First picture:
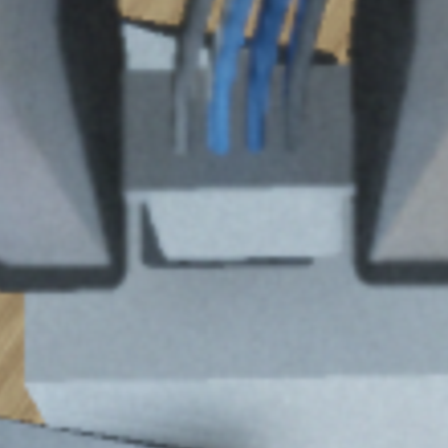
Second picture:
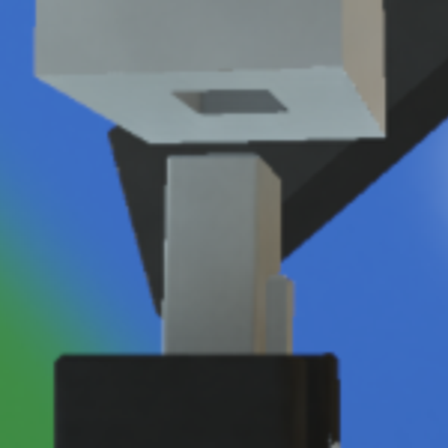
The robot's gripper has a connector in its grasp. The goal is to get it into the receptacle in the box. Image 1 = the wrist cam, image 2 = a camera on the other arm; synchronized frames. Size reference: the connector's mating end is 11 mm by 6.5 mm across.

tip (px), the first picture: [251, 207]
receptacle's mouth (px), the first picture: [228, 216]
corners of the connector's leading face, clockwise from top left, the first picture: [162, 159], [338, 155], [341, 256], [163, 260]
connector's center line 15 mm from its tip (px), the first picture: [239, 139]
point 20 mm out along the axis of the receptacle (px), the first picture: [225, 121]
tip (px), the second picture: [226, 166]
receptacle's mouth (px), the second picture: [231, 102]
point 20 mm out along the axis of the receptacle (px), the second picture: [232, 387]
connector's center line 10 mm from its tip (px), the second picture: [223, 306]
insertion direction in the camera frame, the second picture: [-0.01, -0.96, 0.28]
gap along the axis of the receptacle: 4.4 mm
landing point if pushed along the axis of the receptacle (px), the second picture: [226, 105]
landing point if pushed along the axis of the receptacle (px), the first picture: [251, 225]
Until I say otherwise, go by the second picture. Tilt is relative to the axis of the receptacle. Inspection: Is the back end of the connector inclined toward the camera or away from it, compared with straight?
The back end is inclined 2° toward the camera.
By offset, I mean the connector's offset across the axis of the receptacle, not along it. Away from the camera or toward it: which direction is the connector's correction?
Toward the camera.
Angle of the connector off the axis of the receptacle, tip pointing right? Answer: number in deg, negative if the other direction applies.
1
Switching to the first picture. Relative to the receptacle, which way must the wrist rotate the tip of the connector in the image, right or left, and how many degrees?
Left, 3 degrees
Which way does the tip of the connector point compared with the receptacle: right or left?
Right
